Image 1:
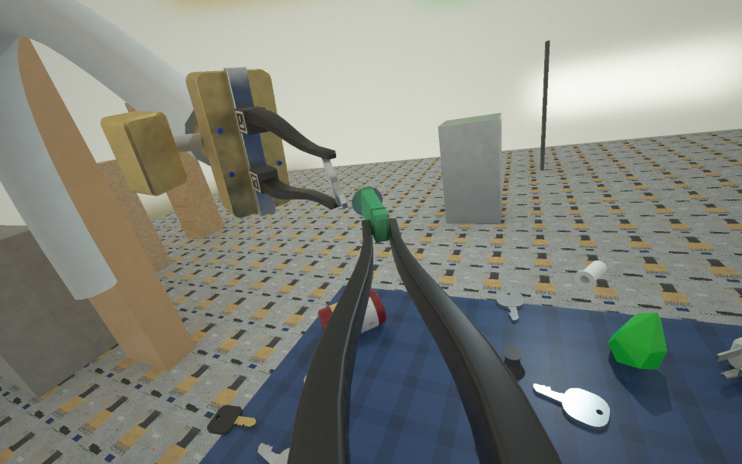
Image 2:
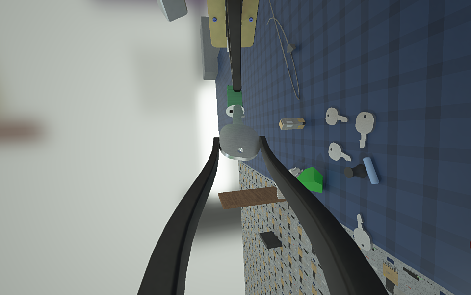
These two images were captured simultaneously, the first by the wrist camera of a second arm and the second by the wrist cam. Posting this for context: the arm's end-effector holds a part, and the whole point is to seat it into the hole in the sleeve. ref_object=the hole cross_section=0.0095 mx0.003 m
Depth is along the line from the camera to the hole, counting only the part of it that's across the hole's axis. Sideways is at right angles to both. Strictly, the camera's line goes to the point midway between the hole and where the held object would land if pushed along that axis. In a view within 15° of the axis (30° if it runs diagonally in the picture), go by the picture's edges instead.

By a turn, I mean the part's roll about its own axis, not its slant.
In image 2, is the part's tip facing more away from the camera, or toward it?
away
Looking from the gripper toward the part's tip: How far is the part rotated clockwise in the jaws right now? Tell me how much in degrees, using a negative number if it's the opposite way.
+11
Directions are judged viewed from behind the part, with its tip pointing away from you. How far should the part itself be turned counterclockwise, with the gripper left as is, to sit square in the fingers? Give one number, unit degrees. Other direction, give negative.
+11
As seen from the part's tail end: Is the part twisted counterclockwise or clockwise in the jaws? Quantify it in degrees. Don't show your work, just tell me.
11° clockwise
